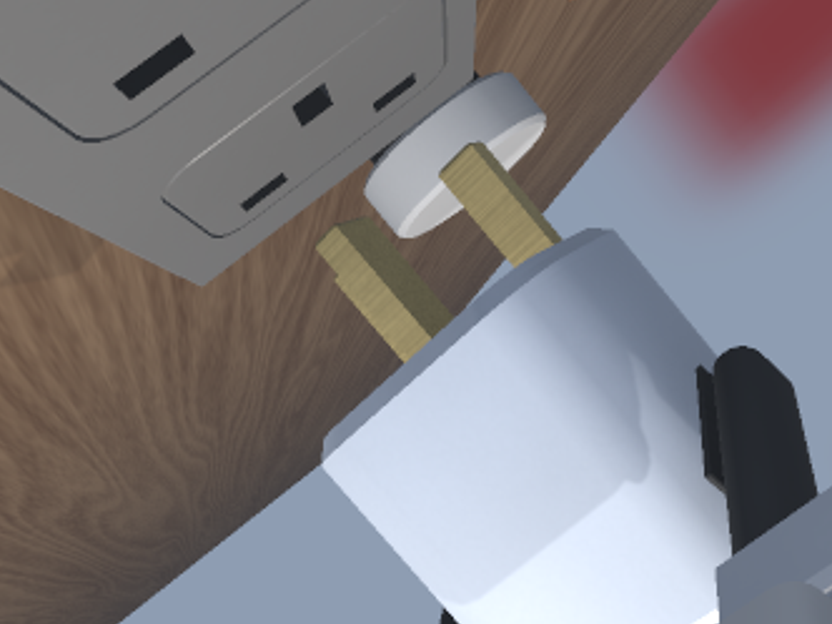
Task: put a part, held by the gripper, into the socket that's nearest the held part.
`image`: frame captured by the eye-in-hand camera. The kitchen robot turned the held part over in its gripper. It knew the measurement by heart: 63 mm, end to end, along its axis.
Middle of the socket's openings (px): (321, 122)
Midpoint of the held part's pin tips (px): (370, 220)
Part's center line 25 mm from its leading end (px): (498, 372)
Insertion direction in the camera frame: [-0.63, -0.77, -0.12]
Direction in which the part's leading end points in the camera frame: [-0.64, -0.77, -0.10]
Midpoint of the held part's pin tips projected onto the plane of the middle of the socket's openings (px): (301, 137)
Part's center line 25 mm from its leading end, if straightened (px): (497, 373)
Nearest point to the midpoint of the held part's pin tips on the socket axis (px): (388, 205)
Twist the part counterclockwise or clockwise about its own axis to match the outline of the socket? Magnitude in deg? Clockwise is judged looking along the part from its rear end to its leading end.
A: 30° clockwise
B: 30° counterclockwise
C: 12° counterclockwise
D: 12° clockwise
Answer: A
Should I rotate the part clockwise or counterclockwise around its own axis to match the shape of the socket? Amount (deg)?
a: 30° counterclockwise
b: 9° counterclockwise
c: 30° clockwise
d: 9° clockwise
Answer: c
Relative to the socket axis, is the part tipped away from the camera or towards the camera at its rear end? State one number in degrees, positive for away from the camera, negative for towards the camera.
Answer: -1
